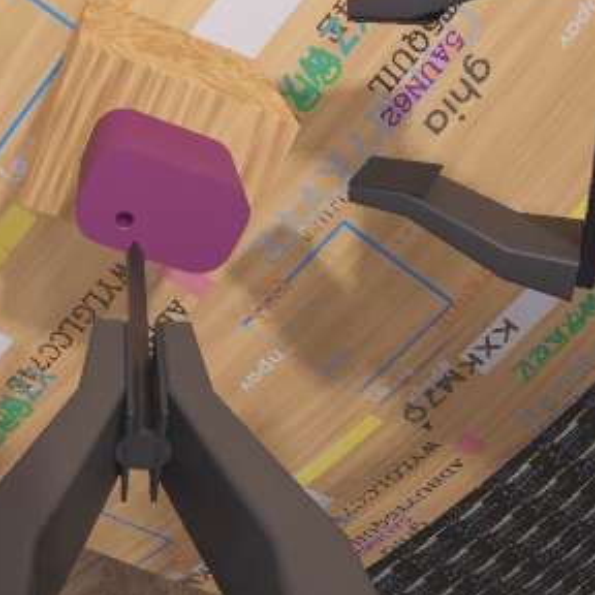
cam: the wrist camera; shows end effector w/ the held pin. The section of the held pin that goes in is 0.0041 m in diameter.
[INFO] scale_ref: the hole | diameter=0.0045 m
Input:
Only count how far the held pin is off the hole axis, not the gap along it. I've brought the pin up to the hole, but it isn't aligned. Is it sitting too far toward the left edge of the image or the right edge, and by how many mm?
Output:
The right edge, 2.3 mm

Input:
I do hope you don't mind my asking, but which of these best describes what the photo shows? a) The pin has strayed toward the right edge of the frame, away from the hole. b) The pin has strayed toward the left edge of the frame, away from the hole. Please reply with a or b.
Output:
a

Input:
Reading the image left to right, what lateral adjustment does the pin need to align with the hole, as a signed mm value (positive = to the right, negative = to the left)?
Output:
-2.3 mm
